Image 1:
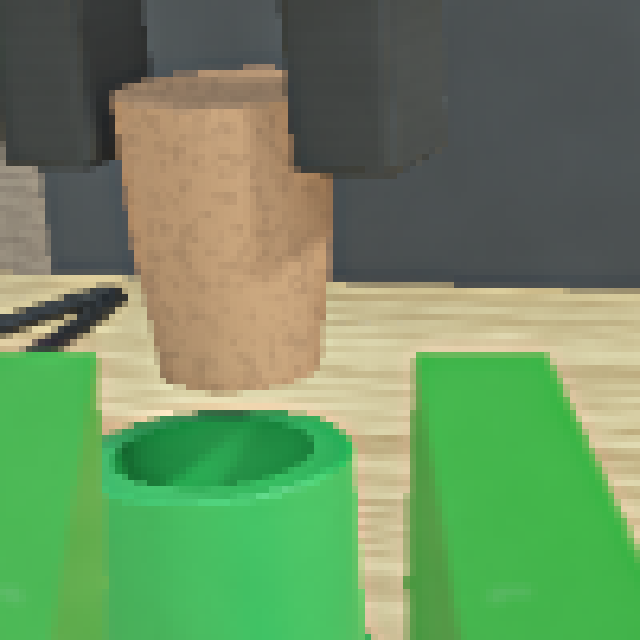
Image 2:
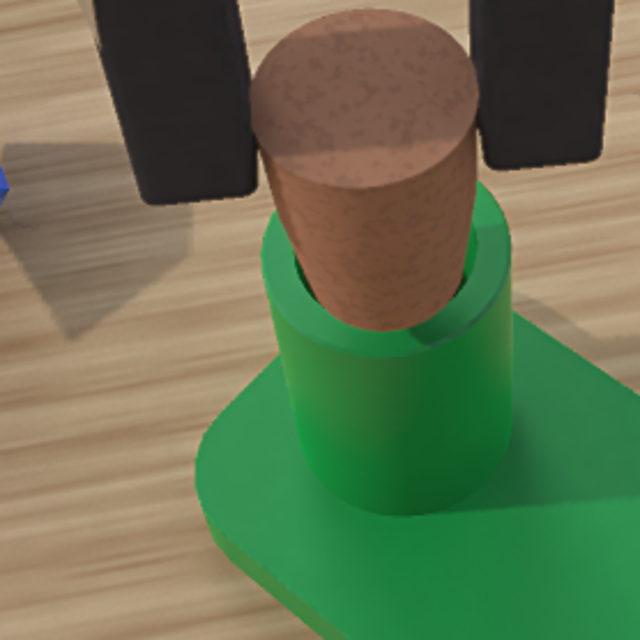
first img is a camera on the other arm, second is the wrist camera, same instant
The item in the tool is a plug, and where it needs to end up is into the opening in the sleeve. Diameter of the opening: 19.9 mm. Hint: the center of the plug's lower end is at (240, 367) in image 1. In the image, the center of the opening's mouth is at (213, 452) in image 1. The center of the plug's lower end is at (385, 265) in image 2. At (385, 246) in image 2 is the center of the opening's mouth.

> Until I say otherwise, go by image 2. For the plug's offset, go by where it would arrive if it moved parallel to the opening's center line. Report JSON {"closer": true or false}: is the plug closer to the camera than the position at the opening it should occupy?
{"closer": true}
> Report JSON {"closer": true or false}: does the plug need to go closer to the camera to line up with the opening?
{"closer": false}
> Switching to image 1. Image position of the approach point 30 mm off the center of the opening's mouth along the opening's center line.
(185, 145)
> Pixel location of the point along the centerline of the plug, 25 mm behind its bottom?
(223, 114)
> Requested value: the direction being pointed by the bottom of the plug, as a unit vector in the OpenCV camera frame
[0.07, 0.93, 0.36]
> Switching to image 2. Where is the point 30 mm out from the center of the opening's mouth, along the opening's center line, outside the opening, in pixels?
(365, 64)
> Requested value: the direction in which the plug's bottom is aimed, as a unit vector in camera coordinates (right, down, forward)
[0.08, 0.59, 0.80]
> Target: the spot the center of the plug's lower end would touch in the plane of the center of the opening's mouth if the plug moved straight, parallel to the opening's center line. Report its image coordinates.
(389, 299)
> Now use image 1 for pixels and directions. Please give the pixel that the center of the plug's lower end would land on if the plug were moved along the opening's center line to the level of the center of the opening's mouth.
(246, 429)
